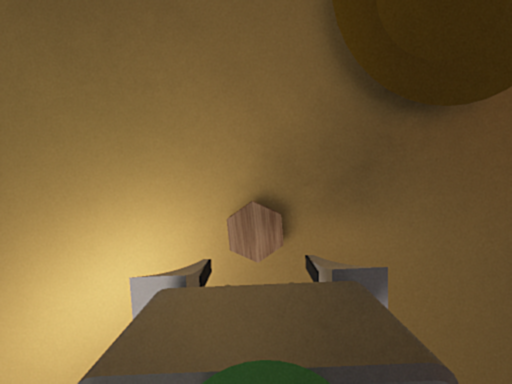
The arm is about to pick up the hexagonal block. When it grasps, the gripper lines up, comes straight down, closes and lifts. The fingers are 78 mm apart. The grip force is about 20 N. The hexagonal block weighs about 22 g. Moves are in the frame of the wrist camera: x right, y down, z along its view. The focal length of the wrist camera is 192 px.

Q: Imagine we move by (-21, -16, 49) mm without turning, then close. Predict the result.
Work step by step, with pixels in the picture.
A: Open fingertips: (202, 233) and (274, 230)
Their height above the table: 7 mm
Way in: a finger hits the hexagonal block at (275, 227).
Answer: A finger hits the hexagonal block on the way in.
